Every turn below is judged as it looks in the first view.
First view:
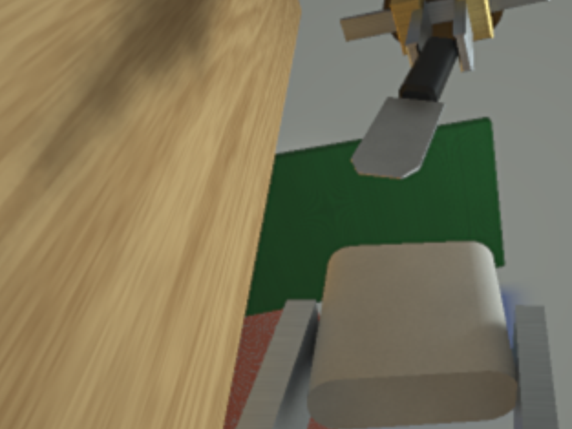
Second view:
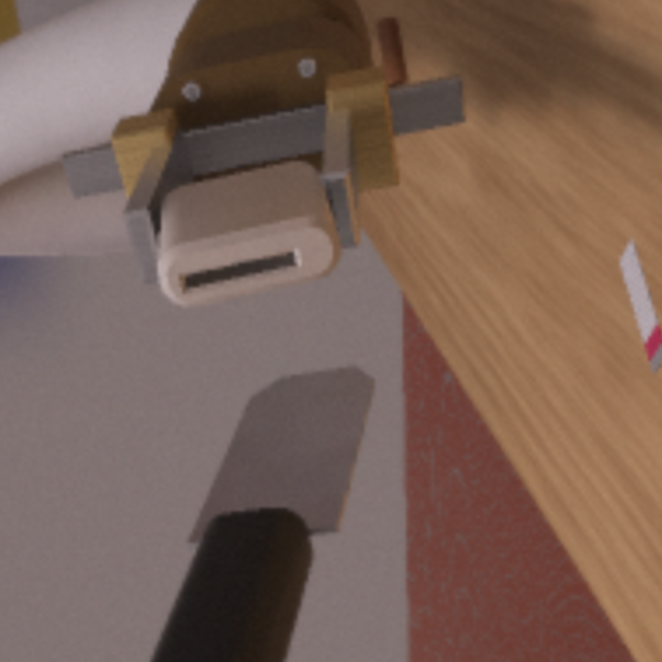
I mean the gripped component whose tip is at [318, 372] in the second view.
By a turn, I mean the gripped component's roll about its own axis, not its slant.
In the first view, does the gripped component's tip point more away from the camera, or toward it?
toward
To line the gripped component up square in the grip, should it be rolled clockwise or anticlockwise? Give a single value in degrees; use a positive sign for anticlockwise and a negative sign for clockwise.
14
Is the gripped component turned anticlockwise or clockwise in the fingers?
clockwise
